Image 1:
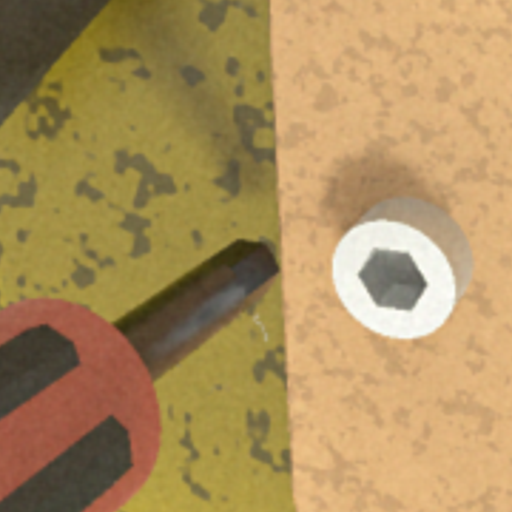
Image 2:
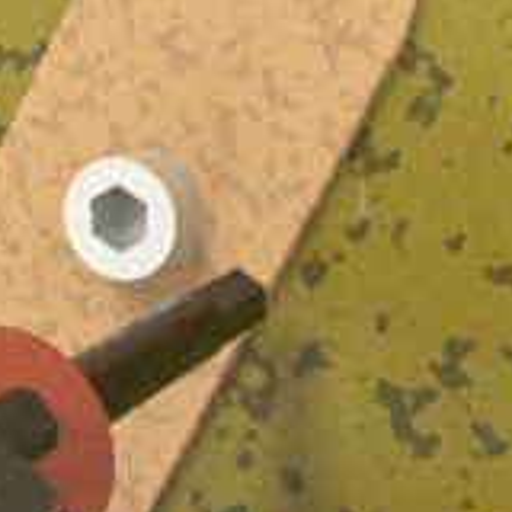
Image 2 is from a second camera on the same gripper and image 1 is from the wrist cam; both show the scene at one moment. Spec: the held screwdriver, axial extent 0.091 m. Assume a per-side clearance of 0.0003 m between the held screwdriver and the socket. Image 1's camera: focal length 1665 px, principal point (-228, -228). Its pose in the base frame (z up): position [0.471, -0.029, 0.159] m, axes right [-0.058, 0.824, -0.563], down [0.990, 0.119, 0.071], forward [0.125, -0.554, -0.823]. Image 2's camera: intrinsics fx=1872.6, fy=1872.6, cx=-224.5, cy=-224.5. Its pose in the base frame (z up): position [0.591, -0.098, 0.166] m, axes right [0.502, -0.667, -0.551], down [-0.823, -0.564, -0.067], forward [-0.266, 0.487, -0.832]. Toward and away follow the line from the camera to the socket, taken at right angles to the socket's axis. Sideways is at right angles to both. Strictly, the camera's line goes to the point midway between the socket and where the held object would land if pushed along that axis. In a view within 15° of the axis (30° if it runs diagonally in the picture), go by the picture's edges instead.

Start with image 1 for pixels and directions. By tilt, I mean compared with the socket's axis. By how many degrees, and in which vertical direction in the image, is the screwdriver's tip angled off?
4° down
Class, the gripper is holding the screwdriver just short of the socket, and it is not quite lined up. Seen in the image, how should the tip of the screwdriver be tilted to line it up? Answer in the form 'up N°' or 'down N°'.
up 4°
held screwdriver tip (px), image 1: (253, 264)
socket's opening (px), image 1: (392, 279)
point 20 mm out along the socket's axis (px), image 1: (327, 361)
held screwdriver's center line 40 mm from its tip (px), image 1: (69, 398)
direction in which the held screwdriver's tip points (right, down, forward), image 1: [0.57, 0.00, 0.82]
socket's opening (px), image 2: (118, 218)
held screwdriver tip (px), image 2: (240, 297)
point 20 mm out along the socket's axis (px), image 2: (17, 251)
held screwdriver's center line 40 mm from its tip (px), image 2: (19, 435)
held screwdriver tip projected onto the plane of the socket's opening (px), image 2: (241, 297)
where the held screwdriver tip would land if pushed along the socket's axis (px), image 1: (254, 263)
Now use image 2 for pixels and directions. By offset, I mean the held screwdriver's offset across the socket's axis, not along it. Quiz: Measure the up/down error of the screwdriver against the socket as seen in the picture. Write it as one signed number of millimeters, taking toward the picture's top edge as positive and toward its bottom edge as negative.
-9.7 mm
